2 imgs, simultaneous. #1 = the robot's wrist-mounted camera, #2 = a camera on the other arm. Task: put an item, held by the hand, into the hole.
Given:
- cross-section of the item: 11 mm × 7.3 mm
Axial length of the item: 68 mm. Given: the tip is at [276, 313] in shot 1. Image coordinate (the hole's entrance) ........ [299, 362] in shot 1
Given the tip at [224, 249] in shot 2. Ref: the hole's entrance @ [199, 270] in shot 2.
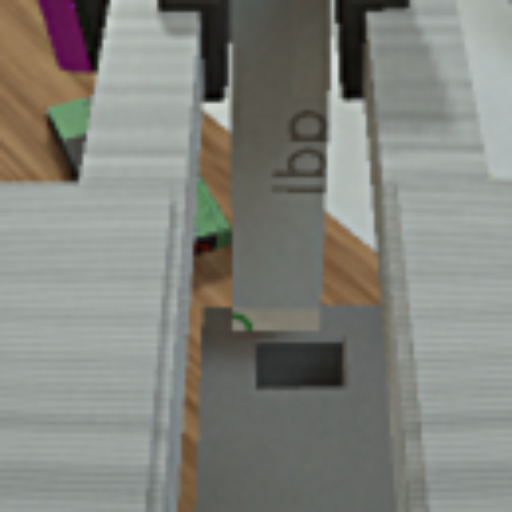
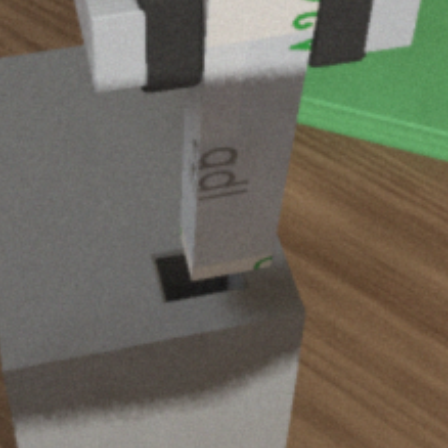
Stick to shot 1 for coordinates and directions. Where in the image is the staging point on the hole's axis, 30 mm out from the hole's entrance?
[299, 197]

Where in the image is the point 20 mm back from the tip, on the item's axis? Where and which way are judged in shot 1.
[278, 184]

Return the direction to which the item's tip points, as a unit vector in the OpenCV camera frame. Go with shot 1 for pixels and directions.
[-0.01, 0.92, 0.39]

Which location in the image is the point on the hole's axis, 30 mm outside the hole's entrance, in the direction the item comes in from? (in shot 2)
[203, 129]

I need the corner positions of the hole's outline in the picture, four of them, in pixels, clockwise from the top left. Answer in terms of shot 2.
[154, 256], [230, 242], [244, 285], [166, 300]

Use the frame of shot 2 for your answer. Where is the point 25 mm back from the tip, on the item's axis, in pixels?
[235, 152]

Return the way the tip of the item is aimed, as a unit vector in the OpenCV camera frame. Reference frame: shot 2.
[0.01, 0.62, 0.79]

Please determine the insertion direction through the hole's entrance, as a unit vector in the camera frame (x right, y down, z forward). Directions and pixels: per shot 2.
[0.02, 0.73, 0.68]

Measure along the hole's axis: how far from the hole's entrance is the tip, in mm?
7 mm

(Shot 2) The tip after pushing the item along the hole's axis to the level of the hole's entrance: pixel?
[223, 280]

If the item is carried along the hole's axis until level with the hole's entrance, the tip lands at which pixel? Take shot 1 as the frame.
[276, 349]

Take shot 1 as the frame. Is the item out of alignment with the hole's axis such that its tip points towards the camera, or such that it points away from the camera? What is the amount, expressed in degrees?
9 deg towards

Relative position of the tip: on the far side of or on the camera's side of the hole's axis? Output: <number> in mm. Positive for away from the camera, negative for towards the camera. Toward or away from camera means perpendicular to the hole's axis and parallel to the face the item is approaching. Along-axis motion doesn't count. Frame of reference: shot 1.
2

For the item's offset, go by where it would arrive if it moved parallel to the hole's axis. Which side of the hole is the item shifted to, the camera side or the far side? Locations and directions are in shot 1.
The far side, 2 mm.

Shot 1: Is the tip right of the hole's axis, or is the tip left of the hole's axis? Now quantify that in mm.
3 mm left

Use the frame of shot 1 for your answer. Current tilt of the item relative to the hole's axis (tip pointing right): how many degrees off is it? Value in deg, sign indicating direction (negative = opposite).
-1
